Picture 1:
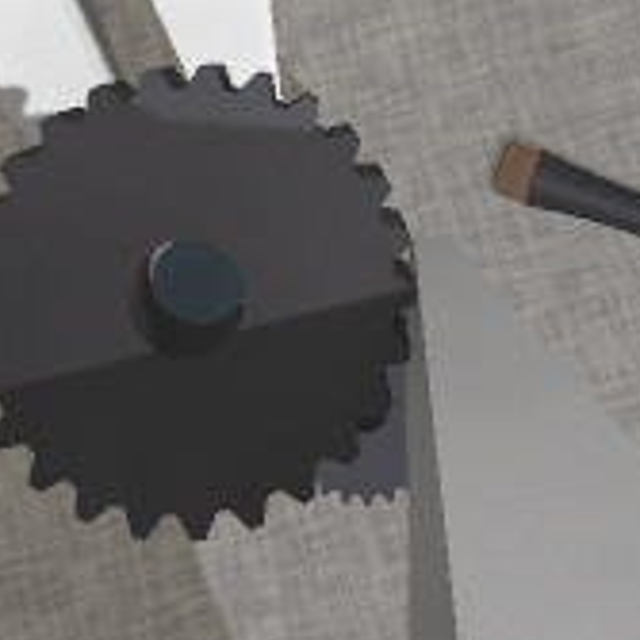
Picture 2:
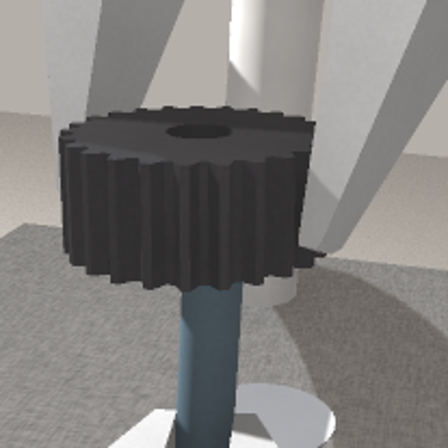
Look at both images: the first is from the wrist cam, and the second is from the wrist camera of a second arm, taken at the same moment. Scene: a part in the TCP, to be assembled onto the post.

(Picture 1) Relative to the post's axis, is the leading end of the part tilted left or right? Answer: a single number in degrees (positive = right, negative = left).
-3
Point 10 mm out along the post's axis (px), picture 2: [216, 204]
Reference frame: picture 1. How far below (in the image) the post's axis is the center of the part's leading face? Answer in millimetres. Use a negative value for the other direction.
-2
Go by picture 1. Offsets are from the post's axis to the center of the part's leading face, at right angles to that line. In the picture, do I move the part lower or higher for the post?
Move it lower in the picture.
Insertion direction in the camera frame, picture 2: [-0.09, 0.96, 0.27]
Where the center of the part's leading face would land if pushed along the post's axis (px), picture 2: [199, 264]
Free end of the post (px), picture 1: [194, 287]
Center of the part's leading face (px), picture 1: [201, 270]
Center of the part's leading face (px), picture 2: [200, 240]
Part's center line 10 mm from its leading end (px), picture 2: [200, 180]
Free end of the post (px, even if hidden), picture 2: [213, 261]
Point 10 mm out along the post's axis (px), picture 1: [180, 302]
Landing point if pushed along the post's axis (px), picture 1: [207, 264]
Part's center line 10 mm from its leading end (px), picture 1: [194, 285]
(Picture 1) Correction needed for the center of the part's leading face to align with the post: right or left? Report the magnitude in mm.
1 mm left
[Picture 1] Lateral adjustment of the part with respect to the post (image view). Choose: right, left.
Left
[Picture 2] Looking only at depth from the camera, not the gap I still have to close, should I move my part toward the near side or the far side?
Toward the far side.
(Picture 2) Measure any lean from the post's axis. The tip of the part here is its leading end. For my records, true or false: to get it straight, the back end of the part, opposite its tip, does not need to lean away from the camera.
True
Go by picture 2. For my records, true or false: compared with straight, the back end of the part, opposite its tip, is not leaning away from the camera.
False
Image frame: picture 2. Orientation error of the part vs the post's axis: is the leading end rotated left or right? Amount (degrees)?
3° right
